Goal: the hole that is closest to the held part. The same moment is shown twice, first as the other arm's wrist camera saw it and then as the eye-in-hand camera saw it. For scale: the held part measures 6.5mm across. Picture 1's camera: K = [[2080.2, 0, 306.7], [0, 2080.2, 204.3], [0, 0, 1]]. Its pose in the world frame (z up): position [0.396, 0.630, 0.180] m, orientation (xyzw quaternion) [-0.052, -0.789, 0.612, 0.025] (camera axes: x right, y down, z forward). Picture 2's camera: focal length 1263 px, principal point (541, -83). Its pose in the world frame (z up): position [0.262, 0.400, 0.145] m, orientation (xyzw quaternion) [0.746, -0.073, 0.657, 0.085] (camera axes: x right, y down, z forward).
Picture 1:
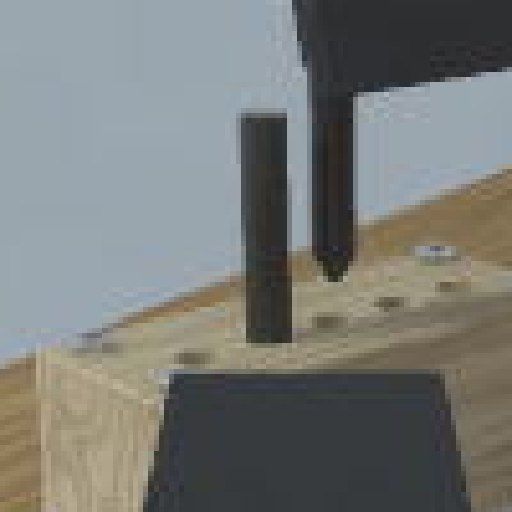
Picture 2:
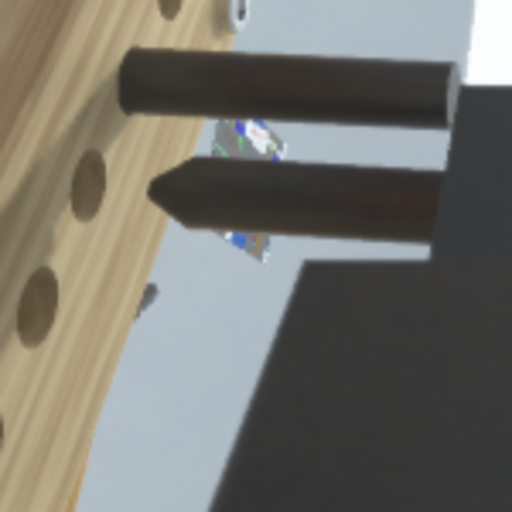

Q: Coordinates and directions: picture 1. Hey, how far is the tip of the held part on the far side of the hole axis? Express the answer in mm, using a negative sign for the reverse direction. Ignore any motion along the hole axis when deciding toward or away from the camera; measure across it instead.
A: 0.0
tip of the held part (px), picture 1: (334, 279)
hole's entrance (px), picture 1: (335, 320)
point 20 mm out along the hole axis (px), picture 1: (331, 183)
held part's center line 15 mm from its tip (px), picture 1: (333, 176)
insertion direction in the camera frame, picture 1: [0.03, 0.97, 0.25]
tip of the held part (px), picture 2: (152, 189)
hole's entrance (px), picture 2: (89, 185)
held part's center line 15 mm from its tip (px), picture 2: (313, 199)
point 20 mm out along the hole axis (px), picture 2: (302, 198)
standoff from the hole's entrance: 6.1 mm
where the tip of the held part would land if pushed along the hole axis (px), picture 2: (88, 185)
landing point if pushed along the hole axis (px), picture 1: (335, 320)

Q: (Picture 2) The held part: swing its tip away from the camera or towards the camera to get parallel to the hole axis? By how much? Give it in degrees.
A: 0 degrees
